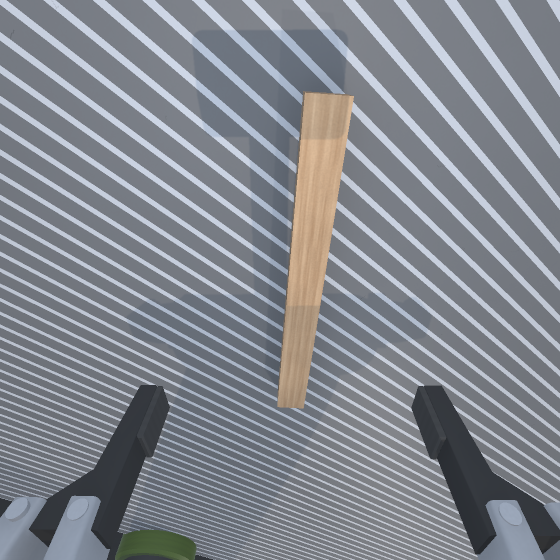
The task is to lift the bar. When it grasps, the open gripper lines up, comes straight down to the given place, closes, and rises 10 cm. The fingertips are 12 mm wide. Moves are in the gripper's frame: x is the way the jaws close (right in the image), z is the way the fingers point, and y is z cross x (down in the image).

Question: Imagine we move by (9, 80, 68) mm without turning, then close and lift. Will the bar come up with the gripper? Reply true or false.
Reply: true

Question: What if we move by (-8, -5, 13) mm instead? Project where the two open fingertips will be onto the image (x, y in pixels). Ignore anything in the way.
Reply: (153, 358) and (383, 358)

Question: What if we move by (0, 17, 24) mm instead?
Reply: (191, 374) and (387, 374)
